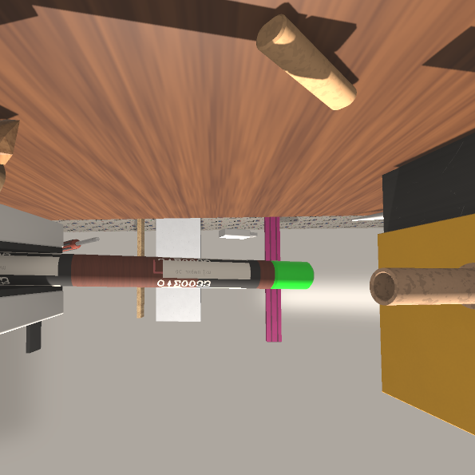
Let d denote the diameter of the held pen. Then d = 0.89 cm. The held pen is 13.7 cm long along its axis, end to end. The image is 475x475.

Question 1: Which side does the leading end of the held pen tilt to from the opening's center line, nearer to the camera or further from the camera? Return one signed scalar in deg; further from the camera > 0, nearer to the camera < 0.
2

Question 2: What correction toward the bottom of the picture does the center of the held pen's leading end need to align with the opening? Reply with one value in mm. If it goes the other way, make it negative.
3.7

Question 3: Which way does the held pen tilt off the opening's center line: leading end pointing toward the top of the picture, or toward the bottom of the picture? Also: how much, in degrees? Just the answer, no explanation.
down, 1°

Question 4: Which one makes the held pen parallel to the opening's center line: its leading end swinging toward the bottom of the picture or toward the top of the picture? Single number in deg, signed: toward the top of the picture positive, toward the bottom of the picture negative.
1

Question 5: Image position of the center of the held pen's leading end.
(308, 275)

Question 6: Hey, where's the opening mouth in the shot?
(382, 286)

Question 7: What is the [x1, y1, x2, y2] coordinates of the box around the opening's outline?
[372, 272, 394, 300]

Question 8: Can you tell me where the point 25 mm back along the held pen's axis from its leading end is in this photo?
(234, 273)

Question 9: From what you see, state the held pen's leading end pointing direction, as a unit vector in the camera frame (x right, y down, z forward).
[0.98, 0.03, 0.20]

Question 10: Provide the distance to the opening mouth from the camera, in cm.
11.9 cm

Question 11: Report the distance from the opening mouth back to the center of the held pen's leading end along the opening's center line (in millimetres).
26.7 mm

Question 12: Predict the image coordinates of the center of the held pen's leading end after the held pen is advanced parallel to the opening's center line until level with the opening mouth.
(381, 275)

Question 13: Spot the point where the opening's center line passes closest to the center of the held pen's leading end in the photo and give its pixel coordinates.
(309, 287)
